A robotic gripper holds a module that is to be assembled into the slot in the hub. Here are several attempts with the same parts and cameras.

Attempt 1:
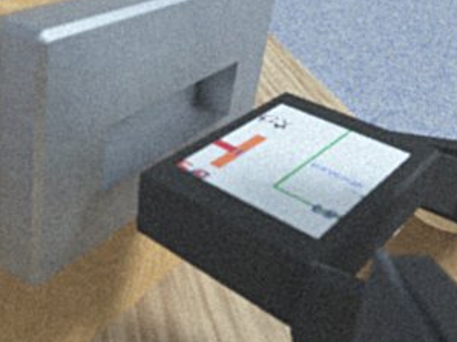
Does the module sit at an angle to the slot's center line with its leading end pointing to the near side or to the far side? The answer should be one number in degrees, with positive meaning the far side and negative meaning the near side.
+6
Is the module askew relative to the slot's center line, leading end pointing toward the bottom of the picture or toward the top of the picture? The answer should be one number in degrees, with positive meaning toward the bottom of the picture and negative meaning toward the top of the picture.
-3
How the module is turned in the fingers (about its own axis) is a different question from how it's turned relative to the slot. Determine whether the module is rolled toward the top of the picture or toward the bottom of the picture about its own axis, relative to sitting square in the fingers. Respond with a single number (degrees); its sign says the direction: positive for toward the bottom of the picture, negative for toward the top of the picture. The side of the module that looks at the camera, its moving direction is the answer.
+4
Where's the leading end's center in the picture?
[215, 152]
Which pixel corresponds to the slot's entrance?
[178, 119]
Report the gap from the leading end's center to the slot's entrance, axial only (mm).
12.6

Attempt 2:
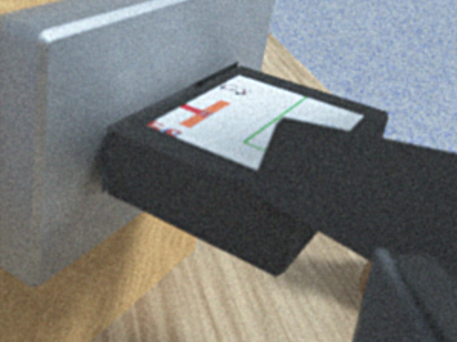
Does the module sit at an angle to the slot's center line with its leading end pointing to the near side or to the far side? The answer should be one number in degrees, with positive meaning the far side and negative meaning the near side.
0
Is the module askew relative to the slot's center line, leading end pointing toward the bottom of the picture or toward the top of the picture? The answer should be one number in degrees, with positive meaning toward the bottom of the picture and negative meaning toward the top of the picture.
0
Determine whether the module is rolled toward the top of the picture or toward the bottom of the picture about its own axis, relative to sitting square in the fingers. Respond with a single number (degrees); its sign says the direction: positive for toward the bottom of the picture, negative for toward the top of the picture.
+29
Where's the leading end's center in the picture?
[178, 120]
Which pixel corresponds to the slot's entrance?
[178, 119]
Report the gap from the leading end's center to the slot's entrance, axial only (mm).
0.6

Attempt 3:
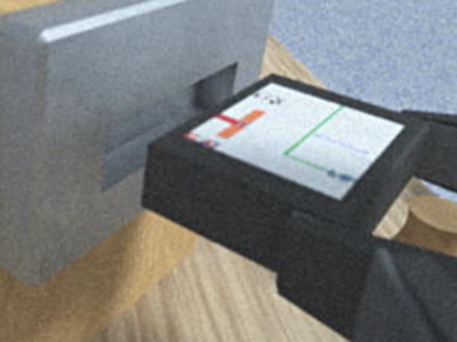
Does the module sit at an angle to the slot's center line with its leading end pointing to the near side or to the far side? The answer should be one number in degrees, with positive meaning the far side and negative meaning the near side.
0
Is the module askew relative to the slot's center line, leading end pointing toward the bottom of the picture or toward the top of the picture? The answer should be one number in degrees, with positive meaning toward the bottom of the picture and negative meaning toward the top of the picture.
0
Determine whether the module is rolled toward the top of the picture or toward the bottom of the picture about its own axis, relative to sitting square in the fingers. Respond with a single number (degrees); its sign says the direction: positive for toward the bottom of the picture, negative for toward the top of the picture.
0
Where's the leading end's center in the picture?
[211, 130]
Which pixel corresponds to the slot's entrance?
[178, 119]
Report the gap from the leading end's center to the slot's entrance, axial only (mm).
10.9

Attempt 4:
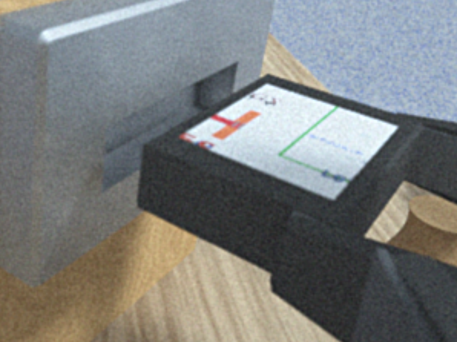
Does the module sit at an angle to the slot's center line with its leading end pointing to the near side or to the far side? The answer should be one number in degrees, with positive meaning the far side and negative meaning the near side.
0
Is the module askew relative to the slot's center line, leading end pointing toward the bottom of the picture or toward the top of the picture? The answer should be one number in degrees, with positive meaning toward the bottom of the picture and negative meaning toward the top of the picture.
0
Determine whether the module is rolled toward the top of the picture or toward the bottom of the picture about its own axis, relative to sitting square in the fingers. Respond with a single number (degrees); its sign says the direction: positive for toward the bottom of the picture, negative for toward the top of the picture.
+1
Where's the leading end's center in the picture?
[206, 130]
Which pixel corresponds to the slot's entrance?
[178, 119]
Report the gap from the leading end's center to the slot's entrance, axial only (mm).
9.6

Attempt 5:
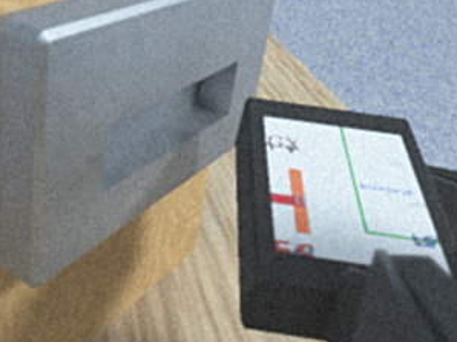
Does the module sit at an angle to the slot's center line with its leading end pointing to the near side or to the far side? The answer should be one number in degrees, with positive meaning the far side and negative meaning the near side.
-28
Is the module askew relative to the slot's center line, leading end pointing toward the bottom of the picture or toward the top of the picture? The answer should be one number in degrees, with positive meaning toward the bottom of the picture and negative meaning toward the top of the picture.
+14
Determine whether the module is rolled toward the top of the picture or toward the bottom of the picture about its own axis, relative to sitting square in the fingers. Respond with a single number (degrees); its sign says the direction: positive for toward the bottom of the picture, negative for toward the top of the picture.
+12
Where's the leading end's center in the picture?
[242, 197]
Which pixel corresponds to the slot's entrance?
[178, 119]
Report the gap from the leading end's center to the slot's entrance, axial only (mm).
26.9
